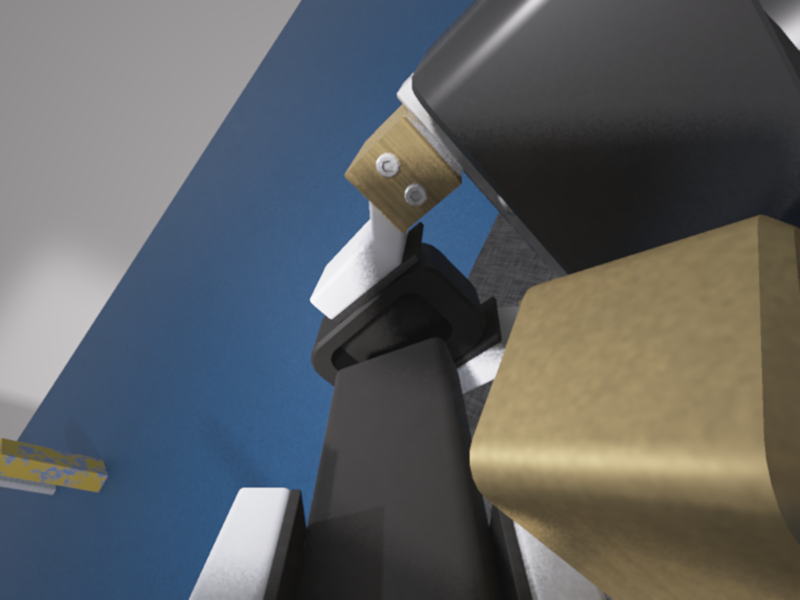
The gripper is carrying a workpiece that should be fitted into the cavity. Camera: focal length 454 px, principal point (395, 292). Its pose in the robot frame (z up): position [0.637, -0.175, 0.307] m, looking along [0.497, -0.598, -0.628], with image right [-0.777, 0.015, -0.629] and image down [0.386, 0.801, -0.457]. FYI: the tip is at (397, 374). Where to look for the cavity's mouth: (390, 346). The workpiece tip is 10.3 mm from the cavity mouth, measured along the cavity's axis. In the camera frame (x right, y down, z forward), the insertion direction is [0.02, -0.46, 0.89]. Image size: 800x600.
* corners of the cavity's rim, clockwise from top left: (323, 359), (411, 285), (460, 332), (373, 398)

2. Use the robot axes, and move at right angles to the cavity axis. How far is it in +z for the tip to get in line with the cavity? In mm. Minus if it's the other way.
1.8
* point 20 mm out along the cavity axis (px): (388, 398)

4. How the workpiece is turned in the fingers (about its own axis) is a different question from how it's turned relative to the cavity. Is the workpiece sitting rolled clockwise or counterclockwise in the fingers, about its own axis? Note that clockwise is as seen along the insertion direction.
counterclockwise

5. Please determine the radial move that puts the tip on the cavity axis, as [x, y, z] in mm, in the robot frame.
[1.0, -0.4, 1.8]

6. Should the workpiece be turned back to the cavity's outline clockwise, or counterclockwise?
counterclockwise

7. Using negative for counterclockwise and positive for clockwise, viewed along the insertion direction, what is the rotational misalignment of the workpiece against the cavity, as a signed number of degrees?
+21°

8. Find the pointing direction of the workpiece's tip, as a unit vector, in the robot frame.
[0.27, -0.89, -0.36]

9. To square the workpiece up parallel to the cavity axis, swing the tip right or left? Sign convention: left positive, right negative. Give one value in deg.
-1

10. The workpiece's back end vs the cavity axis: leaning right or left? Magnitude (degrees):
right, 1°

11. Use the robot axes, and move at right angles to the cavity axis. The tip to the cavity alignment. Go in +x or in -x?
+x
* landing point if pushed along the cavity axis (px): (398, 349)

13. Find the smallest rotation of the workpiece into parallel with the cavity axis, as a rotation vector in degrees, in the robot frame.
[0, 0, -1]

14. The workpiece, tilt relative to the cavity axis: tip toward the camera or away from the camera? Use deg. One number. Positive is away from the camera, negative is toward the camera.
1
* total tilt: 1°
